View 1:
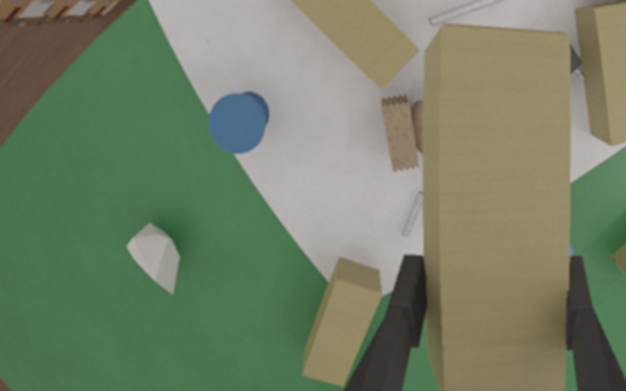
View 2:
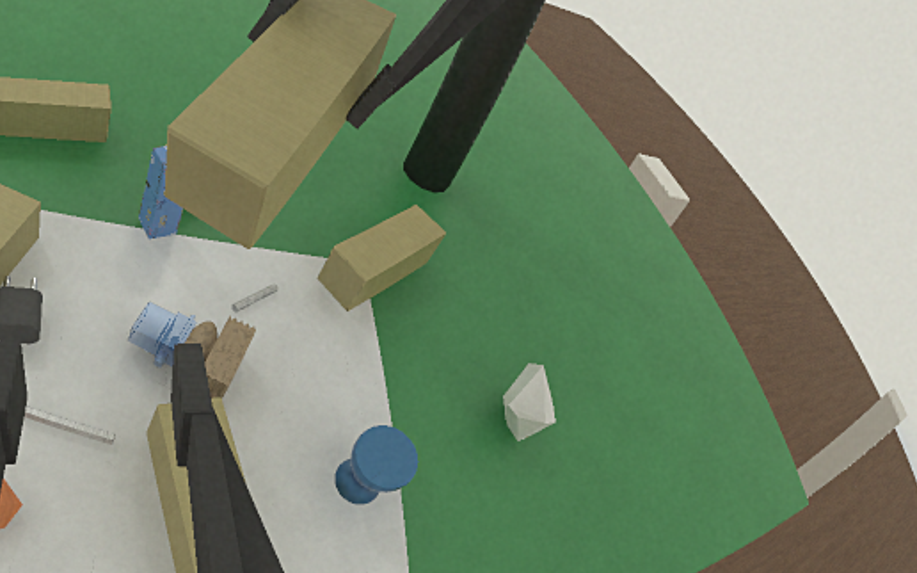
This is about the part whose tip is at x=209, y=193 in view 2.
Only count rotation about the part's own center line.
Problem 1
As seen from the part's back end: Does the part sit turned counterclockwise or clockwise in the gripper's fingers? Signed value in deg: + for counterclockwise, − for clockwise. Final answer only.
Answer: -18
